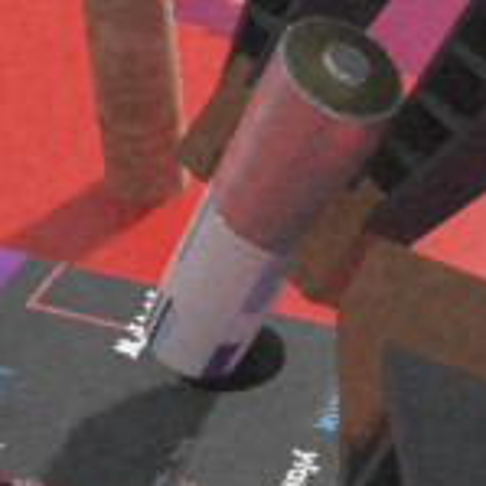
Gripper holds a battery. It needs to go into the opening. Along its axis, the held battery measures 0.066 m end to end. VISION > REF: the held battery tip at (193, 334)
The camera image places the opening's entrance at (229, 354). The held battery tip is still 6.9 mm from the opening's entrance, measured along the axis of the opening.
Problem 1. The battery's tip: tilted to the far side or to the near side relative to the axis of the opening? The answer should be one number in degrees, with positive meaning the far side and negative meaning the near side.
+18
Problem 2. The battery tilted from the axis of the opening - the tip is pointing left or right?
left
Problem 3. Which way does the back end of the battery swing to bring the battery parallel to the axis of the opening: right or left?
left
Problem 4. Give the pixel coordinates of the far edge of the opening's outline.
(225, 319)
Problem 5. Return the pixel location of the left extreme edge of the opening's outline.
(171, 359)
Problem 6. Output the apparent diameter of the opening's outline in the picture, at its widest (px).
114 px
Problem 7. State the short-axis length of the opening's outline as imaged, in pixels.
73 px
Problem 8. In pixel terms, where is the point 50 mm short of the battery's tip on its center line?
(301, 142)
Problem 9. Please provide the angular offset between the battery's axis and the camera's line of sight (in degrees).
39 degrees
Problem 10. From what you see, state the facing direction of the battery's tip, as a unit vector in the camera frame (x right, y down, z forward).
[-0.39, 0.43, 0.82]
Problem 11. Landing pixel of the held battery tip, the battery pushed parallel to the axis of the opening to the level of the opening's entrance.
(196, 365)
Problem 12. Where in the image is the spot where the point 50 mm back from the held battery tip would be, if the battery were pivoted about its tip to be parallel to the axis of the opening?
(166, 65)
